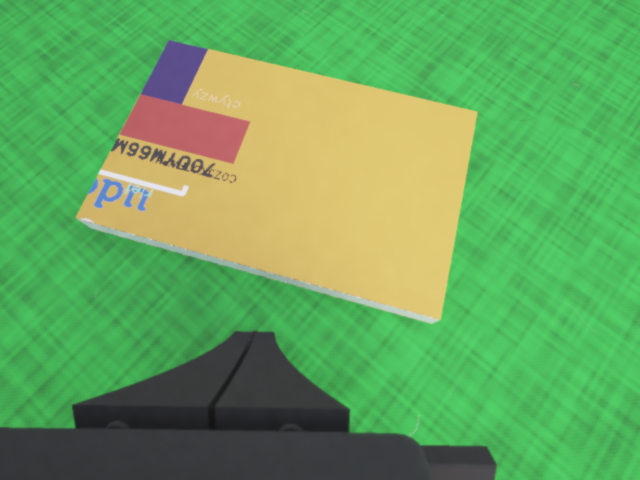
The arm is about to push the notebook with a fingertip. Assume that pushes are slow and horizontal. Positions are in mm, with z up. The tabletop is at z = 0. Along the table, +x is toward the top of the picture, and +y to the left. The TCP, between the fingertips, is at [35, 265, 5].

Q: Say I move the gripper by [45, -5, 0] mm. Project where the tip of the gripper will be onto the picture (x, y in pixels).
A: [274, 220]

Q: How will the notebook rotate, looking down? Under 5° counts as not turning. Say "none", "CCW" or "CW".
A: none

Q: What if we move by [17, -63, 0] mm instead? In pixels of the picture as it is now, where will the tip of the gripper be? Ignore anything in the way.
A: [427, 291]

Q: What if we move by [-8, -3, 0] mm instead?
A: [262, 362]
